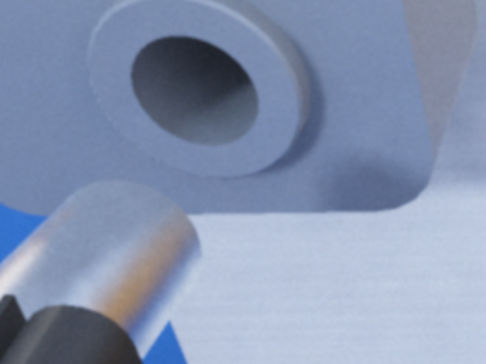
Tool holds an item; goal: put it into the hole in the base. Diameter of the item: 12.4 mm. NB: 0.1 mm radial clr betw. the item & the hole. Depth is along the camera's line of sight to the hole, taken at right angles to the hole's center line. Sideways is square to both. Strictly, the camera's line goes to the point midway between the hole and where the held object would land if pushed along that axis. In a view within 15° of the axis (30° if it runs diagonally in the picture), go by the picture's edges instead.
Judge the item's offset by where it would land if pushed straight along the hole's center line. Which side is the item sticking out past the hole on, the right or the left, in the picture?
right
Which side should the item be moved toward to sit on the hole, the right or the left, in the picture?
left
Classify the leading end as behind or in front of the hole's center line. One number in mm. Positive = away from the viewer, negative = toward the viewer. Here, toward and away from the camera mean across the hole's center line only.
0.7
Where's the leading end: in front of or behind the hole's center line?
Behind
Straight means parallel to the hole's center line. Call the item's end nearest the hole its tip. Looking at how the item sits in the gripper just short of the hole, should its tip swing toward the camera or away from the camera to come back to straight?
Its tip should swing 12° toward the camera.
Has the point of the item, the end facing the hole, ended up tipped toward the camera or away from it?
Away from it
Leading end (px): (129, 245)
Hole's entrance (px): (195, 92)
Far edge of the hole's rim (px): (169, 133)
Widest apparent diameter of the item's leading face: 153 px
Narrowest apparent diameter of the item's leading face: 119 px
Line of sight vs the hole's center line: 36 degrees
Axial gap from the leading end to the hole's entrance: 23.9 mm
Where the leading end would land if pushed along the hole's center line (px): (213, 109)
